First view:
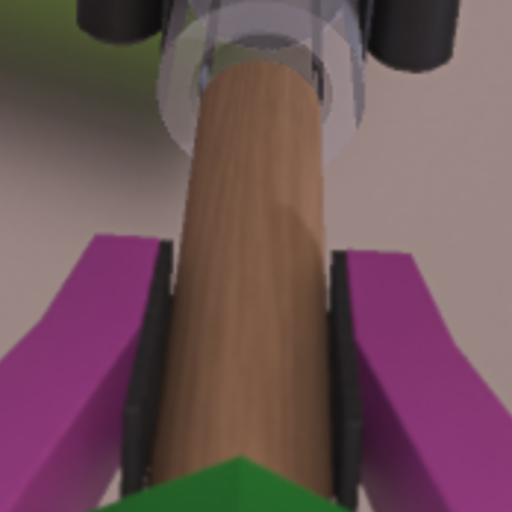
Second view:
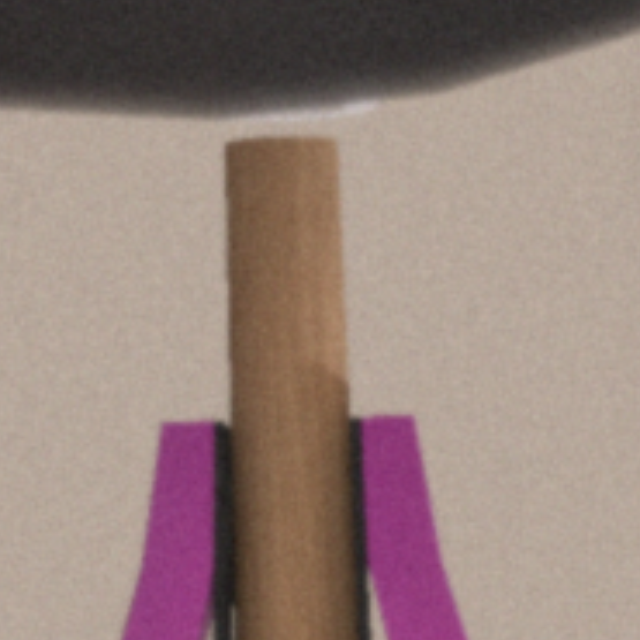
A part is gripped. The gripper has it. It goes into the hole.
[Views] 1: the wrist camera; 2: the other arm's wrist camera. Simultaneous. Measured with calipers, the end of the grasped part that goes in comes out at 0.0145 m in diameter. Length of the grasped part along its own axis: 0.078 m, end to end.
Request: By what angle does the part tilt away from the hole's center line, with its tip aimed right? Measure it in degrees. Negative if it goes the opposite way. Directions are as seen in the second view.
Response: 0
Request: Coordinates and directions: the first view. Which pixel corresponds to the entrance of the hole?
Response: (261, 94)
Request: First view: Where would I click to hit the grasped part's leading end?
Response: (259, 114)
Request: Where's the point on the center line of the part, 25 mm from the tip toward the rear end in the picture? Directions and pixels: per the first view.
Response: (252, 250)
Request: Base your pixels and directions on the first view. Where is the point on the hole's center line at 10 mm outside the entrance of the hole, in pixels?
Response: (258, 140)
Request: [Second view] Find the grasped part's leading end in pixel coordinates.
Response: (281, 142)
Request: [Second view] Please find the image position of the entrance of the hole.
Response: (279, 108)
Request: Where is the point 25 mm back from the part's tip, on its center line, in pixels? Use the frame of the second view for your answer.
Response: (287, 347)
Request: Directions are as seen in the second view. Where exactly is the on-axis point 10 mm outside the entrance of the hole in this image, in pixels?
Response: (282, 186)
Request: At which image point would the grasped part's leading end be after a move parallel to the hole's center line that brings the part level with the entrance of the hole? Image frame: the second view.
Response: (279, 108)
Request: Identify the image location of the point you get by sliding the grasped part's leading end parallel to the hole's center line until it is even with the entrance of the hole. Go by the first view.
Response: (261, 94)
